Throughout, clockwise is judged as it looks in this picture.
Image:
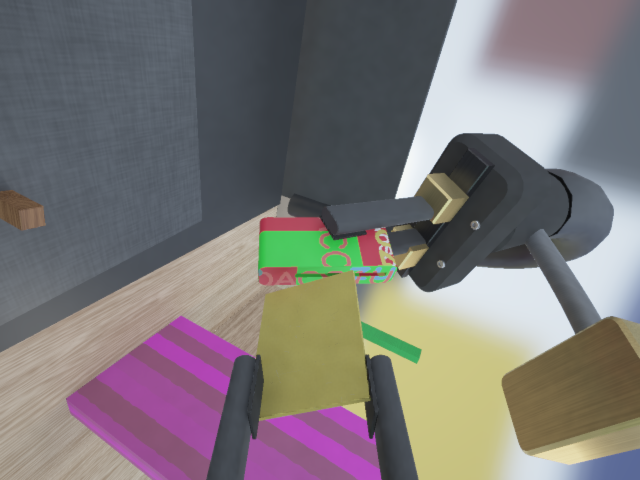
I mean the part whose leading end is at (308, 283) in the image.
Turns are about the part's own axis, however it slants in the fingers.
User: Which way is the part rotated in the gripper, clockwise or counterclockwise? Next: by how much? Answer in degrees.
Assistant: counterclockwise, 22°
